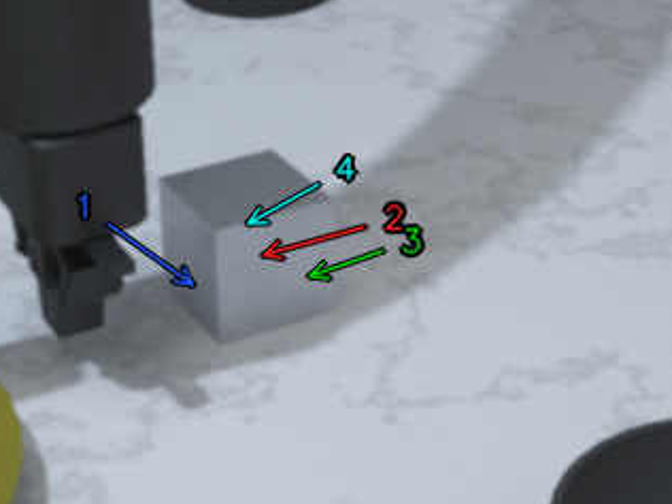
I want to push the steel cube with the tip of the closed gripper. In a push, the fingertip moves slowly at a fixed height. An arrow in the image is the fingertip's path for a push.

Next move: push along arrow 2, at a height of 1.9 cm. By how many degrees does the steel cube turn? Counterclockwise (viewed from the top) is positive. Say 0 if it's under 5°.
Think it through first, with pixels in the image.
The push goes from (365, 226) to (264, 254).
In the image, it goes mostly left.
The center of mass is at (246, 245). Projected to the push's height, it's at (246, 259).
The push's line passes through the center of mass.
Pushing left, through the center of mass, slides it with almost no turn.
Answer: 0
